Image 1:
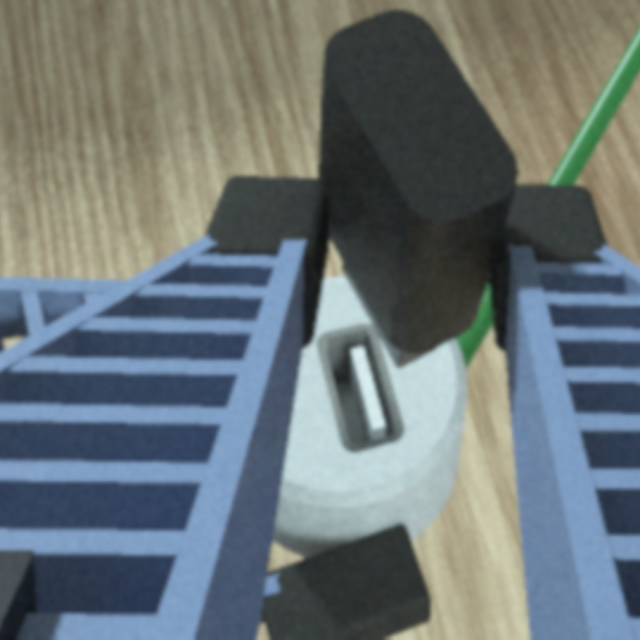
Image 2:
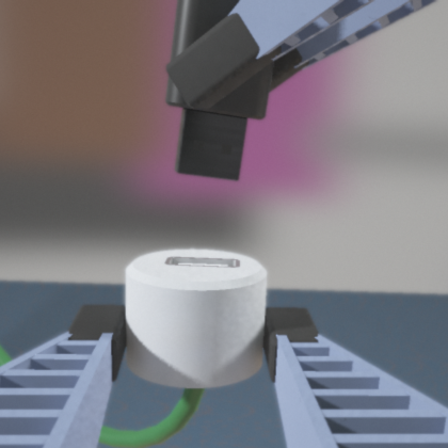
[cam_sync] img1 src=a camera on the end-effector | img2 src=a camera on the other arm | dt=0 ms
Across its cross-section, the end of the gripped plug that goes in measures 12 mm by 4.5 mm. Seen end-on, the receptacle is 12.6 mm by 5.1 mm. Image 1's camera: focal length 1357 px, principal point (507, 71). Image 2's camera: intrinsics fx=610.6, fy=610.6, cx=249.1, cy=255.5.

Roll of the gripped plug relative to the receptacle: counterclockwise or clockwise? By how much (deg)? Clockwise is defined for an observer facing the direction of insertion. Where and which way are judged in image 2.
14 degrees counterclockwise
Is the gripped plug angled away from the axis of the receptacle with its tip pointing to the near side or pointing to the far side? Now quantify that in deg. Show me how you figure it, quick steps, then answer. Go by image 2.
Tip at (206, 176)
30 mm back along its center line: (228, 12)
If it were straight, that would be at (210, 9)
The difference has a component of 0.6 px to the far side
At about 0.85 px/mm, that's 0.6 / 0.85 = 0.7 mm
Its back end leans asin(0.7 / 30) = 1° that way, so its tip points to the near side
=> 1 degree to the near side
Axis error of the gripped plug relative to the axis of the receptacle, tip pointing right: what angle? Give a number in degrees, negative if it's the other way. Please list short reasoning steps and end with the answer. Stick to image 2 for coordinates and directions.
Tip at (206, 176)
30 mm back along its center line: (228, 12)
If it were straight, that would be at (210, 9)
The difference has a component of 18.0 px right
At about 5.54 px/mm, that's 18.0 / 5.54 = 3.2 mm
Its back end leans asin(3.2 / 30) = 6° that way, so its tip points left
=> -6
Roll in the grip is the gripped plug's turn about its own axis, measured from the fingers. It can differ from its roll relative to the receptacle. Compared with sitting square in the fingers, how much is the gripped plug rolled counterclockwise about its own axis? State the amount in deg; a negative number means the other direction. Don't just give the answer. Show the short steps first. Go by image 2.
Across its tip, its midline runs from (175, 172) to (236, 180)
Square in the fingers, that would run from (177, 171) to (236, 181)
So it's rolled about 30° counterclockwise
=> 30
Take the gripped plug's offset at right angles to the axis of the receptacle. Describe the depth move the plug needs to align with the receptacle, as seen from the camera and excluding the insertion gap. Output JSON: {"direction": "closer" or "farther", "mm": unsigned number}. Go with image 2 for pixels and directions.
{"direction": "closer", "mm": 3.1}
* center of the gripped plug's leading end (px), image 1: (388, 309)
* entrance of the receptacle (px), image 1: (359, 385)
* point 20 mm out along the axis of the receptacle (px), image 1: (357, 297)
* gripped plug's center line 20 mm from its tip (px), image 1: (402, 221)
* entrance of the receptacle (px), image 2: (202, 262)
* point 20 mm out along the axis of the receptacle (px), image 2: (205, 157)
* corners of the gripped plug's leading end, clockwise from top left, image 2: (173, 171), (233, 178), (239, 181), (177, 173)
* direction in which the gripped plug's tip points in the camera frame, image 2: [-0.15, 0.97, 0.20]
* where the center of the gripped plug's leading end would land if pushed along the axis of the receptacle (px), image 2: (204, 258)
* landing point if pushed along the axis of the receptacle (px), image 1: (387, 379)
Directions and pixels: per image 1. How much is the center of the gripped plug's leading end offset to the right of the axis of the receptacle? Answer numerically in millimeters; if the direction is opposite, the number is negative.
3.0
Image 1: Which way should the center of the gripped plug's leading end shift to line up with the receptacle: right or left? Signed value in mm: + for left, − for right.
3.0
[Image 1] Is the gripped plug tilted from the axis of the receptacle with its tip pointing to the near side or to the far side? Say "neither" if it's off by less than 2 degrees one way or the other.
far side
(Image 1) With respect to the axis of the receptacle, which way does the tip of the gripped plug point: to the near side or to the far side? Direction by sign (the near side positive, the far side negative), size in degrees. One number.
-6
